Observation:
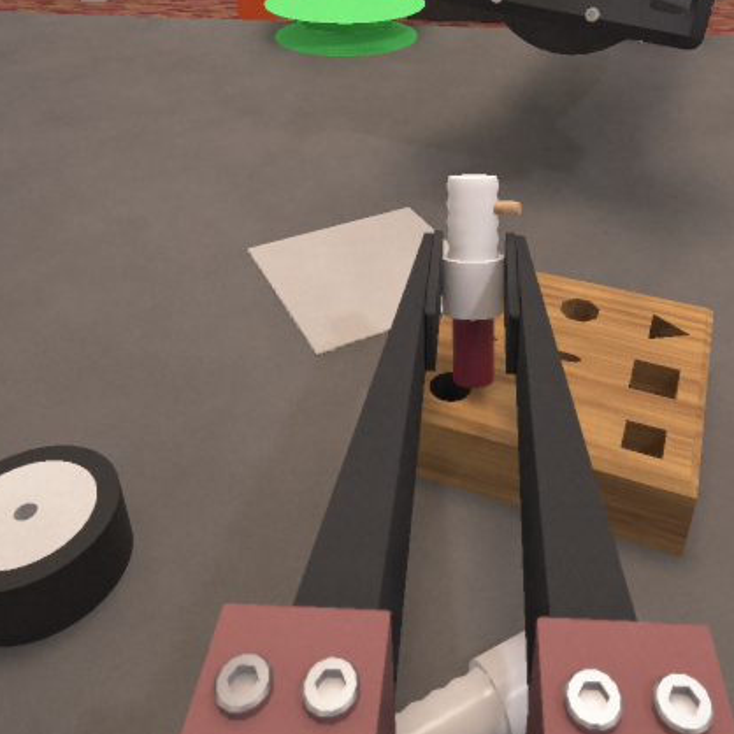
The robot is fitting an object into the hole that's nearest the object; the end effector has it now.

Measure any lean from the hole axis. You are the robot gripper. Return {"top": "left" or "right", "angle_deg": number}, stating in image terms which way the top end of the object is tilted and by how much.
{"top": "left", "angle_deg": 3}
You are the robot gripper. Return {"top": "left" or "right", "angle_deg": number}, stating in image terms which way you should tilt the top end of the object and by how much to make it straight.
{"top": "right", "angle_deg": 3}
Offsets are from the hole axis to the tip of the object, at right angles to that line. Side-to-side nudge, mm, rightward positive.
-5.2 mm
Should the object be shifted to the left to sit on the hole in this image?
Yes
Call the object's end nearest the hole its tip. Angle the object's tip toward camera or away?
away
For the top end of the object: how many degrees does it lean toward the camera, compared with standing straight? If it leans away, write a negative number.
-22°
